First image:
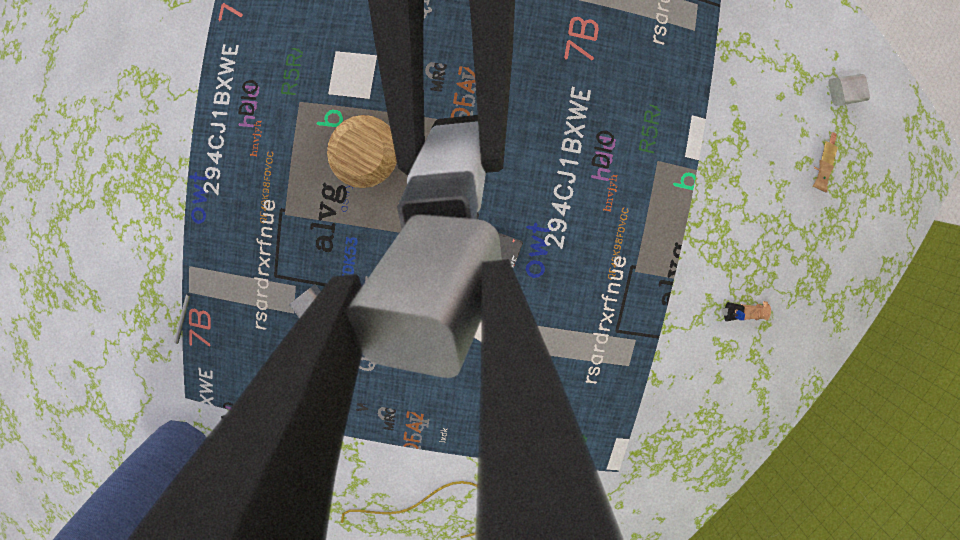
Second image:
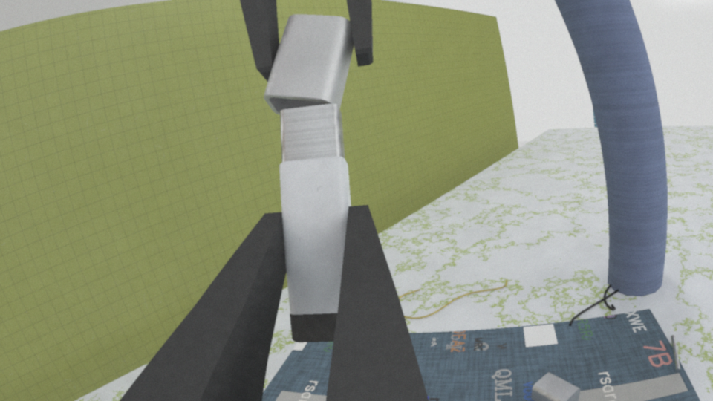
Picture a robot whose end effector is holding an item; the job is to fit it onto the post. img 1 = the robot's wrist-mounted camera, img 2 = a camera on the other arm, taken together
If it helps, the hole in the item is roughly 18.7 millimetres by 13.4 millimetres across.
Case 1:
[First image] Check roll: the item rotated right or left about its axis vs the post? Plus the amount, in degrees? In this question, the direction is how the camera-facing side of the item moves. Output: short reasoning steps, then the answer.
Across its leading end, its midline runs from (411, 242) to (501, 251)
Matched to the post, that would run from (411, 243) to (501, 250)
So it's rolled about 2° right
So: right, 2 degrees
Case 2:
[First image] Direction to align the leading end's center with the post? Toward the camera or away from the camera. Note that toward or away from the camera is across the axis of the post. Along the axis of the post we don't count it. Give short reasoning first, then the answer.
The first image: leading end at (454, 247), post at (435, 221)
The second image: leading end at (300, 108), post at (311, 112)
Let g be the gap along the axis, d the offset away from the first image's camera, and s the offset to the right in the first image
s ≈ 5.8 mm
In the first image it looks 4.5 mm out along the axis: 0.48 g + 0.87 d - 0.04 s = 4.5
In the second image it looks 1.5 mm out along the axis: 0.95 g - 0.27 d - 0.16 s = 1.5
Solving: g = 3.5 mm, d = 3.5 mm
So: toward
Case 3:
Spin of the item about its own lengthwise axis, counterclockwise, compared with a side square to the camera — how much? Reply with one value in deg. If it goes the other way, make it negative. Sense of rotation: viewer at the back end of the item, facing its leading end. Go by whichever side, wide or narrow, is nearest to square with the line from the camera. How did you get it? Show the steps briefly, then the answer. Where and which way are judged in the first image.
Across its leading end, its midline runs from (411, 242) to (501, 251)
Square to the camera, that would run from (412, 223) to (496, 270)
So it's rolled about 30° counterclockwise
So: 30
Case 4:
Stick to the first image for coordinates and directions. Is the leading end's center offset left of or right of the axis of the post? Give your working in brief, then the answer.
Leading end at (454, 247), post at (435, 221)
Gap along the axis ≈ 3.5 mm
Pushed straight on, it lands at (456, 239)
Its miss has a component of 24.7 px right
Scale that way ≈ 4.24 px/mm
Offset = 24.7 / 4.24 = 5.8 mm
So: right
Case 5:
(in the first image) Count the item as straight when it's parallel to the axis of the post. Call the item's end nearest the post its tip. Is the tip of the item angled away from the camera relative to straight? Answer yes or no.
no
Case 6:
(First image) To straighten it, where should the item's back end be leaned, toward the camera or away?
It should be leaned toward the camera.
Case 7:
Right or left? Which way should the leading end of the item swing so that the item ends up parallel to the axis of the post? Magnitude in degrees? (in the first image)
left, 11 degrees
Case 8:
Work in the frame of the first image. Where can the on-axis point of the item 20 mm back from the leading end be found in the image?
(422, 305)
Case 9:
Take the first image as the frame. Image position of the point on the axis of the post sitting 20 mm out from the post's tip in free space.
(421, 267)
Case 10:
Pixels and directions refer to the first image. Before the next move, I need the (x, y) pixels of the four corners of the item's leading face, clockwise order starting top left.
(404, 212), (497, 220), (504, 280), (417, 270)
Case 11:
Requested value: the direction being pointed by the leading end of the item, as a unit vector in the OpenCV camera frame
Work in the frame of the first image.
[0.30, -0.63, 0.72]
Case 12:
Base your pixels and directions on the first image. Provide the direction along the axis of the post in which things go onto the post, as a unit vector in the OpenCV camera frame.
[0.06, -0.54, 0.84]
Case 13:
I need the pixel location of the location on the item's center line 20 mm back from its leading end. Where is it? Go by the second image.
(314, 55)
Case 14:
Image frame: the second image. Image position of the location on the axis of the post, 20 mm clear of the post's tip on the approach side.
(308, 53)
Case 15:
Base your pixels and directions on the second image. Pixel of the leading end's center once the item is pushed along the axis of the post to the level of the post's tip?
(301, 119)
